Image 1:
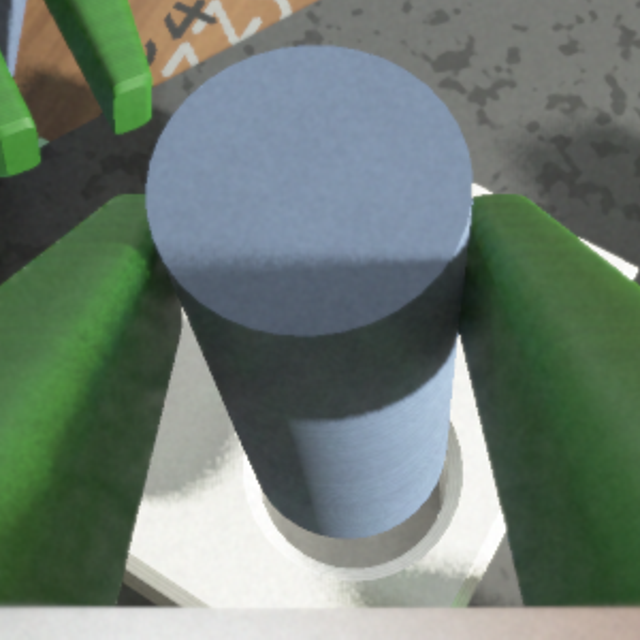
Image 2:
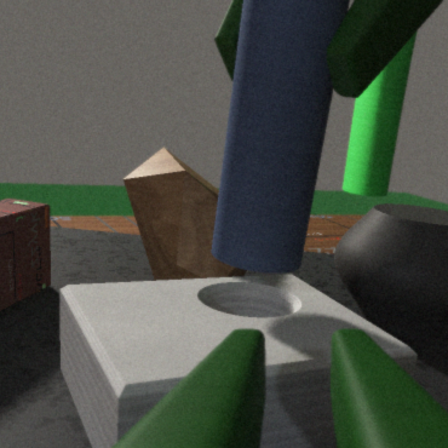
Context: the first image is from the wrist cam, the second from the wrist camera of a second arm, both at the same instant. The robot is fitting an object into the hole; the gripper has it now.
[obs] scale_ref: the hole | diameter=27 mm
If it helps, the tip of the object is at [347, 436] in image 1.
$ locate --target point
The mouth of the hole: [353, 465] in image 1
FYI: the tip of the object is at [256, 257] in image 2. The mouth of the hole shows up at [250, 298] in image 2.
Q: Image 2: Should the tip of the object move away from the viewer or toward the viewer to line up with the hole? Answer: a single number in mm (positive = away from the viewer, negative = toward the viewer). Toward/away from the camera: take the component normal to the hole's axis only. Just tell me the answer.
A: 1

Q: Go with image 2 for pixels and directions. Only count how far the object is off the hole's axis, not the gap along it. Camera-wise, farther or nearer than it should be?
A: Nearer

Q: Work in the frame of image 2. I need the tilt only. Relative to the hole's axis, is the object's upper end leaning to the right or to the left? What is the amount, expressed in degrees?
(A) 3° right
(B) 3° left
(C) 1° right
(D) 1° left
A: A

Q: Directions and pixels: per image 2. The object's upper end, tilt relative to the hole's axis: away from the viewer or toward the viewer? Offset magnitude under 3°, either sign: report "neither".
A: neither
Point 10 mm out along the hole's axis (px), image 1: [354, 445]
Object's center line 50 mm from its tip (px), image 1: [324, 285]
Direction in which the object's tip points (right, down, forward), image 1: [0.06, 0.51, 0.86]
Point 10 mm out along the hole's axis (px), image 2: [253, 266]
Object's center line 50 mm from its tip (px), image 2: [285, 74]
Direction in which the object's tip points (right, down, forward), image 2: [-0.17, 0.92, 0.34]
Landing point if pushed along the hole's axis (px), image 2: [252, 299]
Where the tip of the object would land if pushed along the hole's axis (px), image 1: [345, 462]
